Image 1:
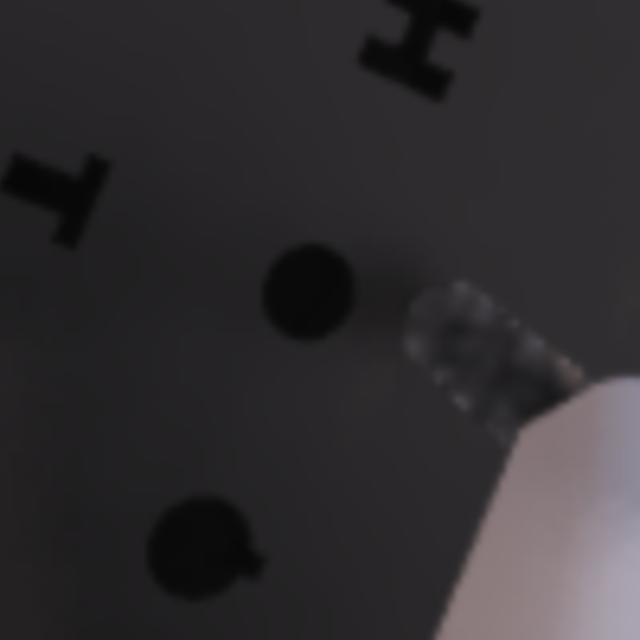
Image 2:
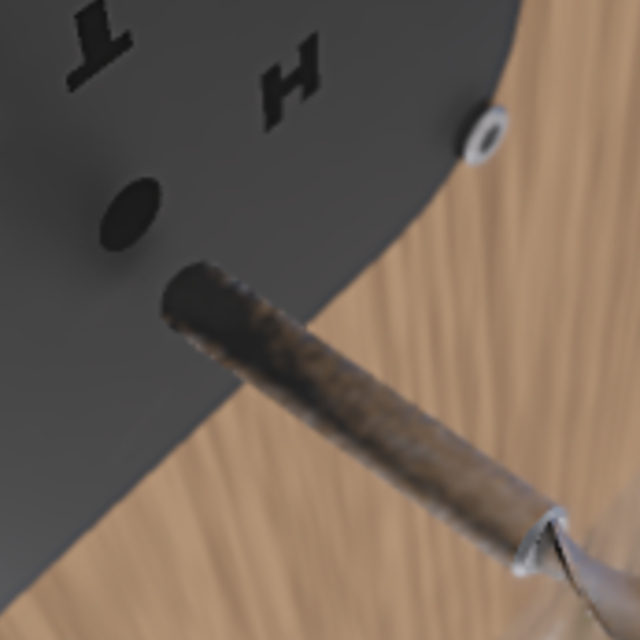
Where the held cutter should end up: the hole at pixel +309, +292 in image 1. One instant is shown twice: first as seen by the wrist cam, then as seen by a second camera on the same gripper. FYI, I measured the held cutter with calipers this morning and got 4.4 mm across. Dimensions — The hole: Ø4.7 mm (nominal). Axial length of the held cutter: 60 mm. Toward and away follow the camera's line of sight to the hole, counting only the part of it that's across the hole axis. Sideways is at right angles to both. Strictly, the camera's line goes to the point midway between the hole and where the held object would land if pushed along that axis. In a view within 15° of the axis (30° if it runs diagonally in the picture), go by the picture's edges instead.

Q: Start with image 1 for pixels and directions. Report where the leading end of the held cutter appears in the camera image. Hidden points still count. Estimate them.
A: [447, 325]

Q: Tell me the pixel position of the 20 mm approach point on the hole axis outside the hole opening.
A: [492, 389]

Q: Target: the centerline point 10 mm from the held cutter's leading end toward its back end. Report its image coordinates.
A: [507, 377]

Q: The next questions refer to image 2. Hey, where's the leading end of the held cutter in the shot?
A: [185, 291]

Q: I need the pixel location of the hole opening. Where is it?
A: [130, 215]

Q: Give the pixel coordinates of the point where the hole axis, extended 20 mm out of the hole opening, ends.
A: [428, 417]

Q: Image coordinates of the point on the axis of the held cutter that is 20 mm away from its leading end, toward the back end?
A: [447, 476]

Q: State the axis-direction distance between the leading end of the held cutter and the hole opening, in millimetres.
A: 2.0

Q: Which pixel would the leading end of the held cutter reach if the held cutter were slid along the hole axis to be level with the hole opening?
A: [158, 272]

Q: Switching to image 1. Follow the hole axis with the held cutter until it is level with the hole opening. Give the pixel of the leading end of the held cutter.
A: [429, 317]

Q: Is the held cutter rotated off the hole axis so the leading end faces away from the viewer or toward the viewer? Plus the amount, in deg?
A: 7° away

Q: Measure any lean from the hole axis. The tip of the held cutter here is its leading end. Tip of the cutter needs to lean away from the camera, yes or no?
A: No

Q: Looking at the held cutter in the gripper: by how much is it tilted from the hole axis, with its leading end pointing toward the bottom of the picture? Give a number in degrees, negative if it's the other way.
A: -5

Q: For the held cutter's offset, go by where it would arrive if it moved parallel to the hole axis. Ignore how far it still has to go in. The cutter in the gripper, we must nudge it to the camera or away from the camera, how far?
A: To the camera, 6.1 mm.

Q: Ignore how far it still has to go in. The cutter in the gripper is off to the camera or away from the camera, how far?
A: Away from the camera, 6.1 mm.
